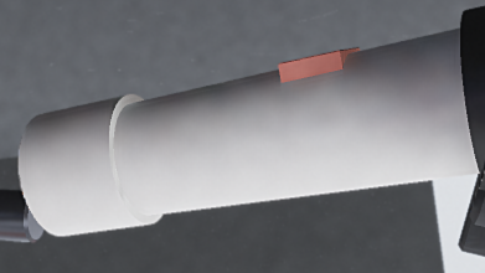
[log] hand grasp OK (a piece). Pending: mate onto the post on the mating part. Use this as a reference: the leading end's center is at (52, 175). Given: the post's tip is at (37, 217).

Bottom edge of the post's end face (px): (35, 242)
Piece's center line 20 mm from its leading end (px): (234, 142)
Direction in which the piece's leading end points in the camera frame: [-0.85, 0.10, 0.52]
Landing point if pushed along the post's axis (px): (37, 174)
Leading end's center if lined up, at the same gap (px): (52, 218)
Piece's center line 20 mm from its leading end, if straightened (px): (245, 184)
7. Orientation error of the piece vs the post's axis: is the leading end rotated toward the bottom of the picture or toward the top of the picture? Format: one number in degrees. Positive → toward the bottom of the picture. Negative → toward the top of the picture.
11
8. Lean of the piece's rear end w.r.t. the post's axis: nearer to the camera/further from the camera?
Nearer
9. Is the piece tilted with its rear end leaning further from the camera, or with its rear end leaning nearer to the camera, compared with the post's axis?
Nearer
